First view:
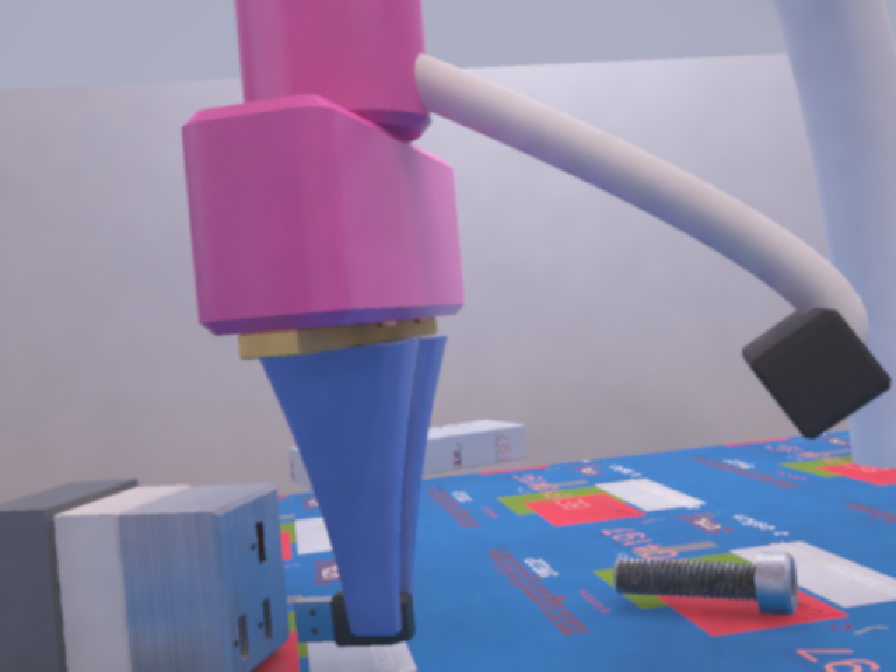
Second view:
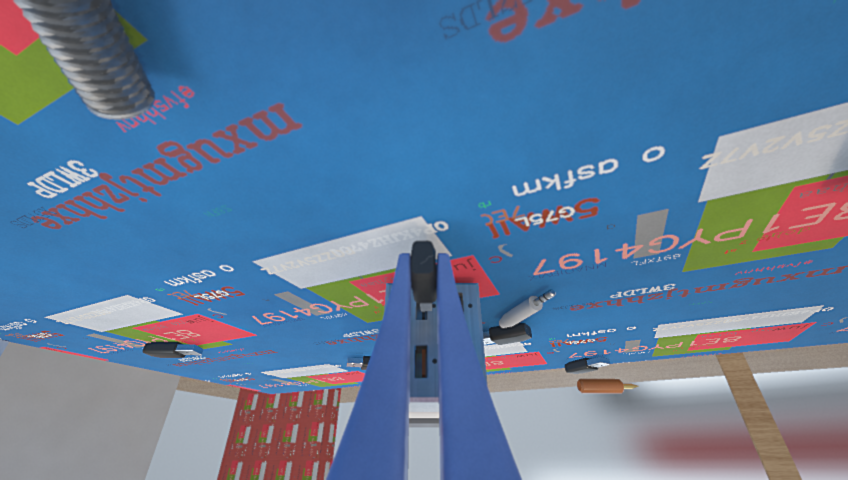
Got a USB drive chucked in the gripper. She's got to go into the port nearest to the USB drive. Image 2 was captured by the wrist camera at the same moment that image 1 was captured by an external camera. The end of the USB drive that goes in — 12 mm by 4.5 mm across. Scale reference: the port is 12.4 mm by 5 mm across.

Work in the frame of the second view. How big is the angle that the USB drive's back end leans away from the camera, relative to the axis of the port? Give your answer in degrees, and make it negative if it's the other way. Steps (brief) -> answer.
Tip at x=426, y=297
30 mm back along its center line: x=423, y=262
If it were straight, that would be at x=427, y=261
The difference has a component of 1.3 px nearer to the camera
At about 2.66 px/mm, that's 1.3 / 2.66 = 0.5 mm
Its back end leans asin(0.5 / 30) = 1° that way, so its tip points further from the camera
=> -1
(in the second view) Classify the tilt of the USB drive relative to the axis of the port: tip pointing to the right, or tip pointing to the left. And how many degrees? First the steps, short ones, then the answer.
Tip at x=426, y=297
30 mm back along its center line: x=423, y=262
If it were straight, that would be at x=427, y=261
The difference has a component of 3.9 px to the left
At about 3.03 px/mm, that's 3.9 / 3.03 = 1.3 mm
Its back end leans asin(1.3 / 30) = 2° that way, so its tip points to the right
=> right, 2°
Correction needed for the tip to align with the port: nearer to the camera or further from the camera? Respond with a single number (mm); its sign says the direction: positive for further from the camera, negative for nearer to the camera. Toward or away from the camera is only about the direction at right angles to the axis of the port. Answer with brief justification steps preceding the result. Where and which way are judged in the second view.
The second view: tip at x=426, y=297, port at x=421, y=306
The first view: tip at x=297, y=620, port at x=267, y=619
Let g be the gap along the axis, d the offset away from the second view's camera, and s the offset to the right in the second view
s ≈ 2.1 mm
In the second view it looks 3.5 mm out along the axis: 0.37 g + 0.93 d - 0.02 s = 3.5
In the first view it looks 8.7 mm out along the axis: 0.9 g + 0.13 d - 0.41 s = 8.7
Solving: g = 10.7 mm, d = -0.4 mm
=> 0.4
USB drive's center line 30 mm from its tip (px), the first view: x=396, y=616
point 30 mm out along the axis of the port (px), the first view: x=362, y=619
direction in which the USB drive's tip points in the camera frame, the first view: [-0.97, 0.10, 0.22]
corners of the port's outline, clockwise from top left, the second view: x=415, y=292, x=427, y=292, x=427, y=320, x=415, y=320
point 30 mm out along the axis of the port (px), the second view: x=421, y=274
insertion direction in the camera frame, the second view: [0.00, 0.53, 0.85]
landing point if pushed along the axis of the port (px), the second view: x=426, y=306
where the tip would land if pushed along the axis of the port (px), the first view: x=264, y=620
